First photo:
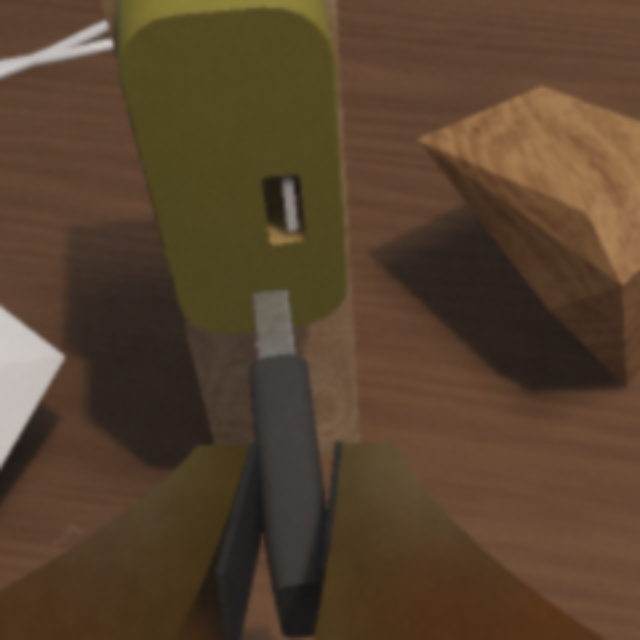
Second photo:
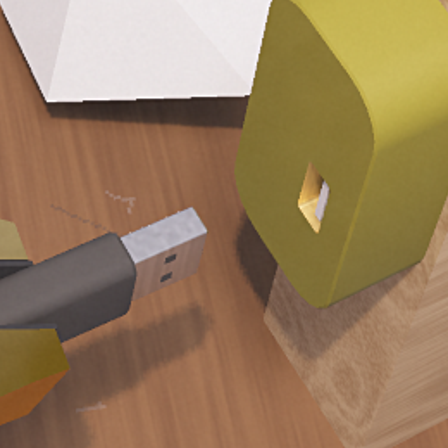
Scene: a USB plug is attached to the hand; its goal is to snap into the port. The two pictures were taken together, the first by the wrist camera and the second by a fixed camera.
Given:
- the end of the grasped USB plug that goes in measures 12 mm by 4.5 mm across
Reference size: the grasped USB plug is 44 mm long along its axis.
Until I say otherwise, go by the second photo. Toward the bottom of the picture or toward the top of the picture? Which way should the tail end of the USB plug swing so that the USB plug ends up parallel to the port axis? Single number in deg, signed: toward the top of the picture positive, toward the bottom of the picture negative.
-1
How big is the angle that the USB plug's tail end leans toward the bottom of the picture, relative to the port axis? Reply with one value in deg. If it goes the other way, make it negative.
-1
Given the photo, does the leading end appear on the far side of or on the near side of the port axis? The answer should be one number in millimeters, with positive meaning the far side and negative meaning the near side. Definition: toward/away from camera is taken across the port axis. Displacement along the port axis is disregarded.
5.0
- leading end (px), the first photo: (274, 321)
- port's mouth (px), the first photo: (284, 210)
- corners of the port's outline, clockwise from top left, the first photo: (261, 177), (299, 173), (306, 240), (270, 244)
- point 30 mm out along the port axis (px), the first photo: (308, 375)
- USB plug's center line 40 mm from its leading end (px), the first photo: (303, 580)
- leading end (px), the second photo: (195, 239)
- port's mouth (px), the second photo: (313, 197)
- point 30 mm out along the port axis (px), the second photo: (129, 283)
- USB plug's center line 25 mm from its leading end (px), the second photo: (38, 308)
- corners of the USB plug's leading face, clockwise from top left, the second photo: (192, 205), (208, 231), (198, 273), (182, 247)
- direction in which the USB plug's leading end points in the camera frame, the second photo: [0.89, -0.32, 0.32]
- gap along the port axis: 17.0 mm
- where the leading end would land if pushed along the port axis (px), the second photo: (296, 192)
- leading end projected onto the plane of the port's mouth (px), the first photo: (263, 233)
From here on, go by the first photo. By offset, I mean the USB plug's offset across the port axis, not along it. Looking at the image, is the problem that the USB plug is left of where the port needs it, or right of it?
It's left of it.
